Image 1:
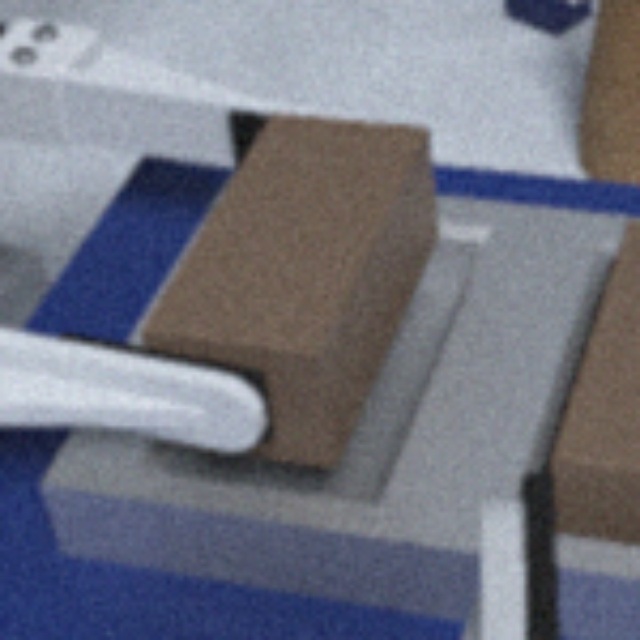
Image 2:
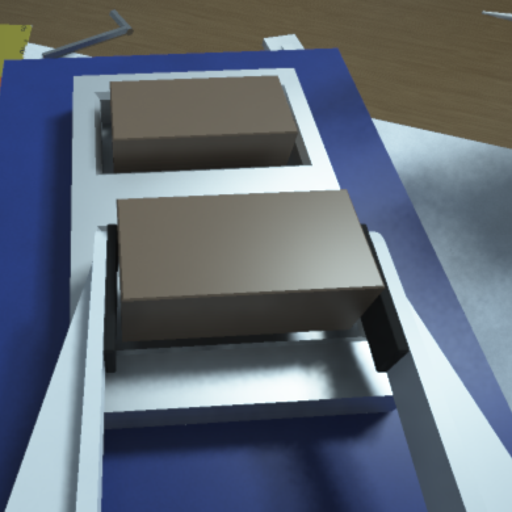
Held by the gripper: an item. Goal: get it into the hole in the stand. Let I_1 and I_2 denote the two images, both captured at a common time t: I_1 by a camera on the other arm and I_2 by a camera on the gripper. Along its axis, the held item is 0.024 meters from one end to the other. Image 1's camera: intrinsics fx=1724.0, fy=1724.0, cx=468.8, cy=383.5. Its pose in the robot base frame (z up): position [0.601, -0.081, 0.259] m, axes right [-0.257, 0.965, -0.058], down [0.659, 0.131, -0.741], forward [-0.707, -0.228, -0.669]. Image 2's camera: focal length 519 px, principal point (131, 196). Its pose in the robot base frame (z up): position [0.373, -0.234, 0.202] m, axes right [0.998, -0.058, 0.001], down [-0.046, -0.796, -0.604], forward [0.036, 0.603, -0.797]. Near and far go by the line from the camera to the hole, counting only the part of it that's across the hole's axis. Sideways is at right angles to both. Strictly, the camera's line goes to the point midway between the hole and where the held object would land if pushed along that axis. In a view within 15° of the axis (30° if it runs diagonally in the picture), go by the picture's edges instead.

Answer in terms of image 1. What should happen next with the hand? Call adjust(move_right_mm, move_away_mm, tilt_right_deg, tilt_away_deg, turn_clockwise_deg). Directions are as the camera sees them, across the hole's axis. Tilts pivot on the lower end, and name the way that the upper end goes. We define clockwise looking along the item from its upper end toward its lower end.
adjust(2.4, -1.1, 0, 0, 0)
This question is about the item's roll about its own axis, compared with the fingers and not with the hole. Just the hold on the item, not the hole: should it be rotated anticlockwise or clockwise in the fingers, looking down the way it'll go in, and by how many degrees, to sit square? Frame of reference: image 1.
Clockwise, 3°
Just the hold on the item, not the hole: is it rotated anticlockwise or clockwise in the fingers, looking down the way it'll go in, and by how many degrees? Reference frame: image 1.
Anticlockwise, 3°
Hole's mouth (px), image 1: (327, 340)
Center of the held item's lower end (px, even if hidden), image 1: (312, 336)
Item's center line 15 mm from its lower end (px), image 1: (300, 264)
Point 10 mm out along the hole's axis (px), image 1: (320, 292)
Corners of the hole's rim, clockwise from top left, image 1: (293, 211), (480, 233), (369, 495), (153, 462)
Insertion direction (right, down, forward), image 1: [0.06, 0.74, 0.67]
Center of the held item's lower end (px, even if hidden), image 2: (227, 287)
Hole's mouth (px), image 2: (225, 279)
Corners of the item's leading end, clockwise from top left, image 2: (119, 249), (318, 240), (346, 328), (124, 340)
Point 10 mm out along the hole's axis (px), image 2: (231, 260)
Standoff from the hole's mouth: 0.000 m
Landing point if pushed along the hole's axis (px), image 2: (227, 287)
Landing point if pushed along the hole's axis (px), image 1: (312, 338)
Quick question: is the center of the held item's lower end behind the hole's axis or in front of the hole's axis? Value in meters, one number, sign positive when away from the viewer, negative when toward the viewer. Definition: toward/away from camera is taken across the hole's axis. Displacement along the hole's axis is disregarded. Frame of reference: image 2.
-0.002
